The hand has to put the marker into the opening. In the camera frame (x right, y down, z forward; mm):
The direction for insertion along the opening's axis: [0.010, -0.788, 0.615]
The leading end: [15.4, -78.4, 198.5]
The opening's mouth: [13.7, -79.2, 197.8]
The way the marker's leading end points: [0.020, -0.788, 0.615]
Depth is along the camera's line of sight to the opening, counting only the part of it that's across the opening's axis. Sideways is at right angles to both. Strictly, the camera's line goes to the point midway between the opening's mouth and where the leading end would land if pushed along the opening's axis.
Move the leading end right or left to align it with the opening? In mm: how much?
left, 2 mm
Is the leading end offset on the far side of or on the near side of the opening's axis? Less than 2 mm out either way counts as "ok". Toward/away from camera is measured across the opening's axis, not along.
ok
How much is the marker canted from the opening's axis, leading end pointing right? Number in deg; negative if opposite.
+0.6
